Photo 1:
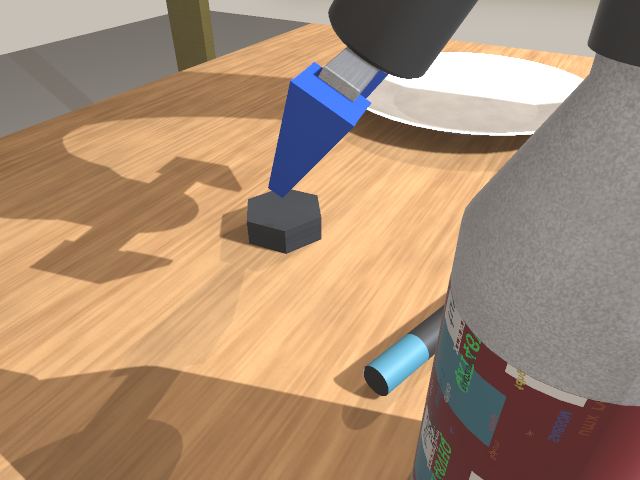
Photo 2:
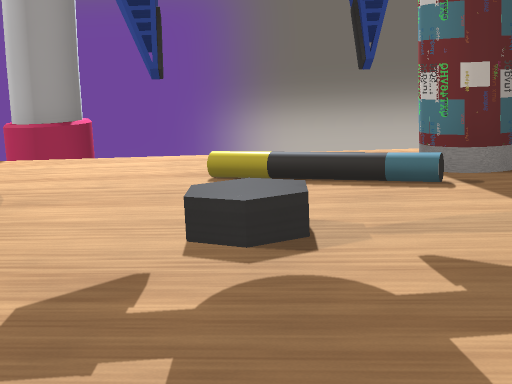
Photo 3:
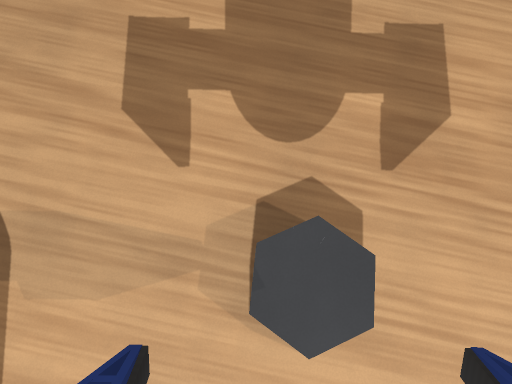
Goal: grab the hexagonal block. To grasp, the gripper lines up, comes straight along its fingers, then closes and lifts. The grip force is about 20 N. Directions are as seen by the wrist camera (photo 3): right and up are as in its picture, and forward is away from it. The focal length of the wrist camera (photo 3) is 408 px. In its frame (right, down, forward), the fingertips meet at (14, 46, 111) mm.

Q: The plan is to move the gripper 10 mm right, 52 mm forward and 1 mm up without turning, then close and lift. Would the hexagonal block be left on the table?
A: No.

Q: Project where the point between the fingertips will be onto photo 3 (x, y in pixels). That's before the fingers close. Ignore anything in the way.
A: (314, 304)
